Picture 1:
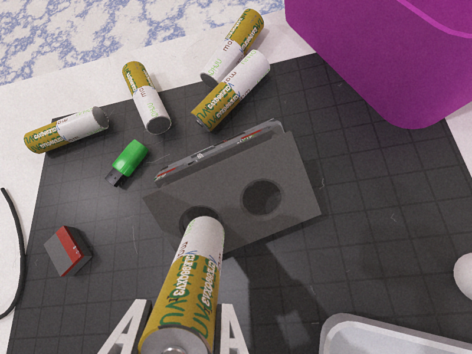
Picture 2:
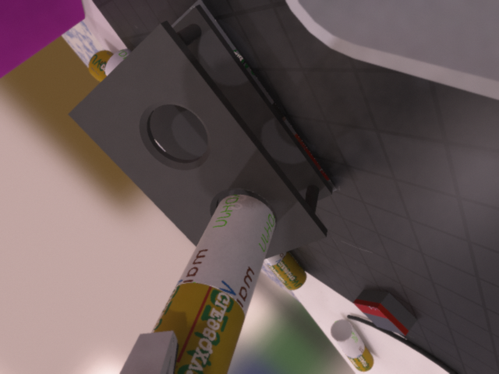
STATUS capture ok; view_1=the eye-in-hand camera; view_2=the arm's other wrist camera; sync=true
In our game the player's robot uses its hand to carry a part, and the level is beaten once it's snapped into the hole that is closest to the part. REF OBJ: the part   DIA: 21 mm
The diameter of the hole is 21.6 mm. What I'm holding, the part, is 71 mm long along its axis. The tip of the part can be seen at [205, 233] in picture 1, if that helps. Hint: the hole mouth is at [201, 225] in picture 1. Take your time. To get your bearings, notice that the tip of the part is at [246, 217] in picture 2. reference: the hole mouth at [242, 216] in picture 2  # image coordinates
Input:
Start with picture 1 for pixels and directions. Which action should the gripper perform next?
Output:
Tilt the part's back end 3 degrees right, pivoting on its tip. Shift the part 3 mm left and 2 mm to the near side. Then slide it straight in.
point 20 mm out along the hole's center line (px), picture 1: [197, 246]
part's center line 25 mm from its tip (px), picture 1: [198, 260]
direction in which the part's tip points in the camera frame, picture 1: [0.01, -0.27, 0.96]
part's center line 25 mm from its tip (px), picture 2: [221, 274]
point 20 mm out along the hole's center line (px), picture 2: [226, 256]
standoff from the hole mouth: 3 mm
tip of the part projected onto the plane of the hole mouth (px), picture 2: [248, 211]
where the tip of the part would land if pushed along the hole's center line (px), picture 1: [205, 230]
